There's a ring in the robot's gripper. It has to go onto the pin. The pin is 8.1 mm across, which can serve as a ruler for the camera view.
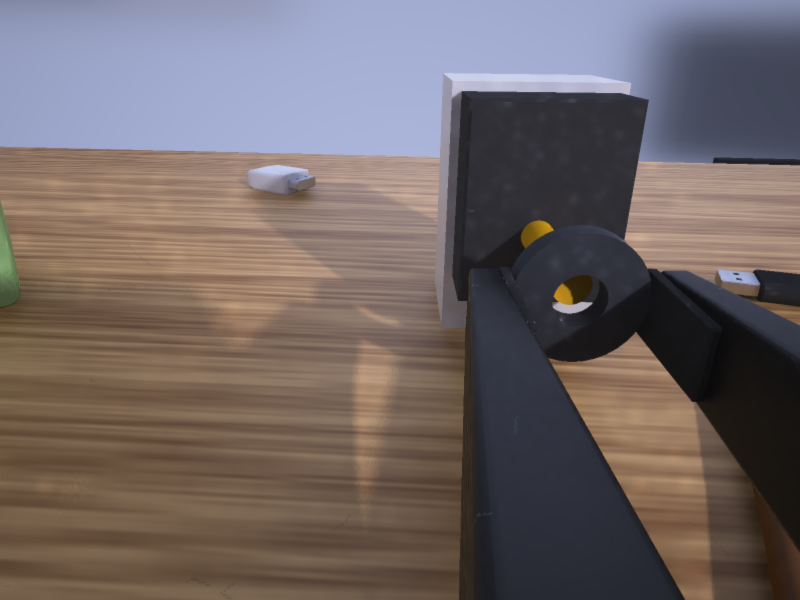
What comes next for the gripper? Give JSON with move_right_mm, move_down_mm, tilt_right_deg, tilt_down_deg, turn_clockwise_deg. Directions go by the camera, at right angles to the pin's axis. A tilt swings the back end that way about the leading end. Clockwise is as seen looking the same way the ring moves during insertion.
{"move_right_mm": 0.3, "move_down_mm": 0.0, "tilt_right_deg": 0, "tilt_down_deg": 0, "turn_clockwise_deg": 0}
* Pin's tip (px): (572, 286)
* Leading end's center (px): (572, 289)
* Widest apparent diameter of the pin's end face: 42 px
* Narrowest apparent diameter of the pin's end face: 36 px
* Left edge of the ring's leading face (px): (505, 289)
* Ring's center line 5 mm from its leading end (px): (579, 299)
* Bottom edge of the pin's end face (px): (569, 304)
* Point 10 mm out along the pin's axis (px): (586, 307)
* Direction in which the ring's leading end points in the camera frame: [0.00, -0.41, 0.91]
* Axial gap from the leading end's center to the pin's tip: 2 mm
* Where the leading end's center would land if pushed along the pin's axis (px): (570, 286)
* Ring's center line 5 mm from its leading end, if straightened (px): (579, 299)
